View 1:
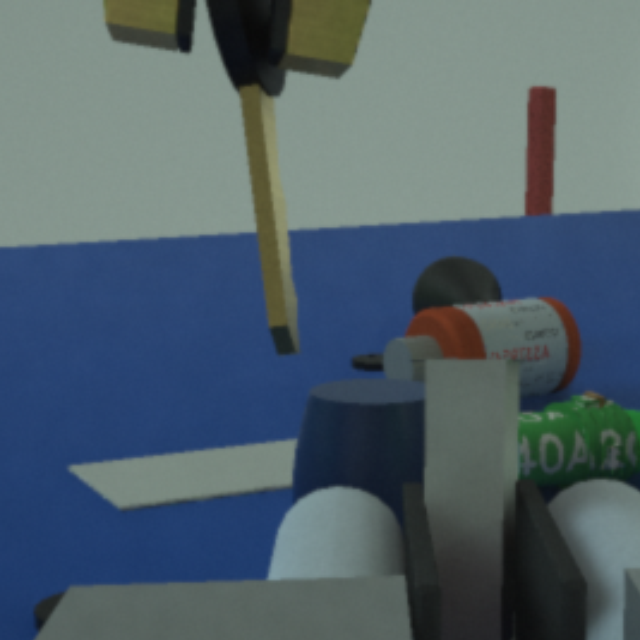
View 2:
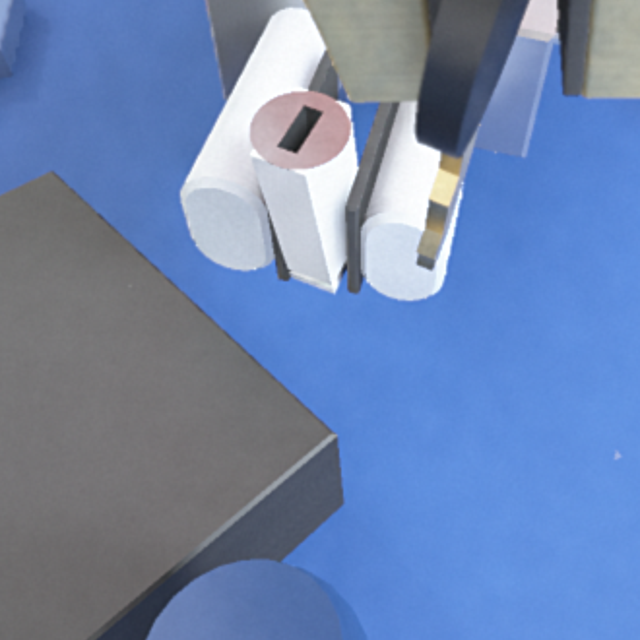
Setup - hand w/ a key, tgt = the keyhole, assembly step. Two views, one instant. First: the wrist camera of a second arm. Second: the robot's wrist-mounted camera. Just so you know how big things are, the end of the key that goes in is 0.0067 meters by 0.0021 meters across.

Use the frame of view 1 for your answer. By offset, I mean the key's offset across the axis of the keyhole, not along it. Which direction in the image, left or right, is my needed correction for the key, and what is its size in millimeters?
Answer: Right, 19 mm
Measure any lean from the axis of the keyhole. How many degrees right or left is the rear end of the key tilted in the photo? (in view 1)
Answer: 7.0° left.
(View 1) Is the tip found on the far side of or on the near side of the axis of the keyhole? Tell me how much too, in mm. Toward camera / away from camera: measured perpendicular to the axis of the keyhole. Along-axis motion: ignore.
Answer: Far side, 16 mm
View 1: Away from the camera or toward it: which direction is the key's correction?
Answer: Toward the camera.
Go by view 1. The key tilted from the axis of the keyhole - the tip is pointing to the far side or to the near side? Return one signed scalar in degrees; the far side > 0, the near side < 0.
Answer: -0.4
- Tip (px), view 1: (289, 354)
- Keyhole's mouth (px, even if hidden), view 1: (474, 361)
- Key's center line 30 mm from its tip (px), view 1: (254, 72)
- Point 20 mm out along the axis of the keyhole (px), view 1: (477, 151)
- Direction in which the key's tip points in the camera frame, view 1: [0.11, 0.99, 0.13]
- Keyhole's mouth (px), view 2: (300, 129)
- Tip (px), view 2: (427, 261)
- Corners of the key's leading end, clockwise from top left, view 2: (421, 250), (438, 257), (432, 271), (415, 264)
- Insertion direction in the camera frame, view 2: [-0.08, 0.44, 0.90]
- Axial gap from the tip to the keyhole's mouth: 1 mm
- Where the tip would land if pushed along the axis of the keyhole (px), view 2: (427, 264)
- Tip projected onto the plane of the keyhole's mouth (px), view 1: (289, 362)
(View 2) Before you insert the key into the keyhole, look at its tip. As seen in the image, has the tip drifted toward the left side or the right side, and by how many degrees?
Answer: The left side, 6.5 degrees
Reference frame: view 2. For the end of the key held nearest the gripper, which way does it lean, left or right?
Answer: right
